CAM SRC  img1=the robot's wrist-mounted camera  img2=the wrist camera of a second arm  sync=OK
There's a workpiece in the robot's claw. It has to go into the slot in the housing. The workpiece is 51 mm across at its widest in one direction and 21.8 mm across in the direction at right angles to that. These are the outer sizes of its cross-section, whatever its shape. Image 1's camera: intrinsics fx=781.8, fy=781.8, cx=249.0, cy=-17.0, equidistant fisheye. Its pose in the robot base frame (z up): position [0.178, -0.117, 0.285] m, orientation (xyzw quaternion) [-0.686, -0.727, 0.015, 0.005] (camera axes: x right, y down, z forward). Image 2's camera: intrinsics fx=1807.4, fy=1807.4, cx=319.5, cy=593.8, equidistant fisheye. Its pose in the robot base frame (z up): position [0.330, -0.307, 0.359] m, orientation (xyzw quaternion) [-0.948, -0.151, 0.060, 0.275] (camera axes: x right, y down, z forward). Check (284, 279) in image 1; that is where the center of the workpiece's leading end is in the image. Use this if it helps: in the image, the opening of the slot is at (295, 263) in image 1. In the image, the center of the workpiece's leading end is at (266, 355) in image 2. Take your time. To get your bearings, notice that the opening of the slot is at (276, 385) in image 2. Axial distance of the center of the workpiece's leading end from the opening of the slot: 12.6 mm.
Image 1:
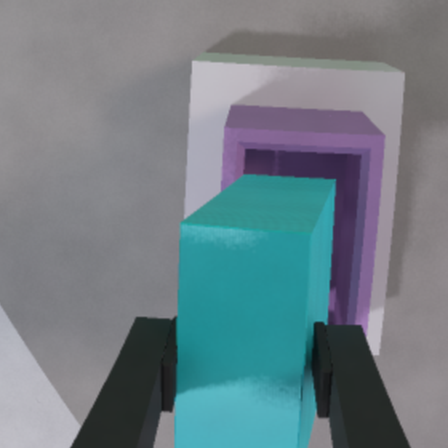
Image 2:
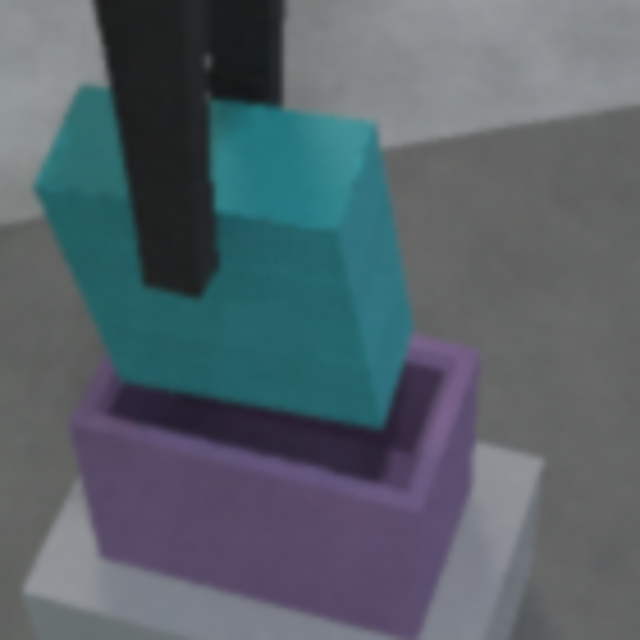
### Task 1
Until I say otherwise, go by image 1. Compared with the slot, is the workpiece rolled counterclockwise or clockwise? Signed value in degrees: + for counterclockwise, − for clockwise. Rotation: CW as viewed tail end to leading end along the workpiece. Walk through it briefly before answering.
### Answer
Across its leading end, its midline runs from (240, 275) to (329, 282)
Matched to the slot, that would run from (240, 274) to (329, 283)
So it's rolled about 1° counterclockwise
Answer: 1

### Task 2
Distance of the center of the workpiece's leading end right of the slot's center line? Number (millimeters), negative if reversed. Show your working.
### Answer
Leading end at (284, 279), slot at (295, 263)
Gap along the axis ≈ 12.6 mm
Pushed straight in, it lands at (283, 262)
Its miss has a component of 12.4 px left
Scale that way ≈ 3.9 px/mm
Offset = 12.4 / 3.9 = 3.2 mm
Answer: -3.2

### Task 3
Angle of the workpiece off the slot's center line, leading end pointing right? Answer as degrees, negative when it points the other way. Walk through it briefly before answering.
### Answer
Leading end at (284, 279)
50 mm back along its center line: (249, 351)
If it were straight, that would be at (292, 370)
The difference has a component of 41.0 px left
At about 5.56 px/mm, that's 41.0 / 5.56 = 7.4 mm
Its tail end leans asin(7.4 / 50) = 9° that way, so its leading end points right
Answer: 9

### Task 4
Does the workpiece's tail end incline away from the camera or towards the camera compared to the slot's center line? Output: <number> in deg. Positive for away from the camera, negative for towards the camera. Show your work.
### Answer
Leading end at (284, 279)
50 mm back along its center line: (249, 351)
If it were straight, that would be at (292, 370)
The difference has a component of 22.1 px towards the camera
At about 4.81 px/mm, that's 22.1 / 4.81 = 4.6 mm
Its tail end leans asin(4.6 / 50) = 5° that way, so its leading end points away from the camera
Answer: -5
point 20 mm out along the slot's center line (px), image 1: (299, 291)
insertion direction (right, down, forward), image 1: [0.01, 0.03, 1.00]
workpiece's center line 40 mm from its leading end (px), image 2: (225, 227)
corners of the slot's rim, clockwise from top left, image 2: (162, 297), (445, 363), (400, 482), (105, 408)
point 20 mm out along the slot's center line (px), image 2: (270, 316)
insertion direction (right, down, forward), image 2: [0.03, 0.54, 0.84]
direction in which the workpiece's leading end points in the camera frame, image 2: [0.14, 0.42, 0.90]
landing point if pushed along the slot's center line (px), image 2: (269, 397)
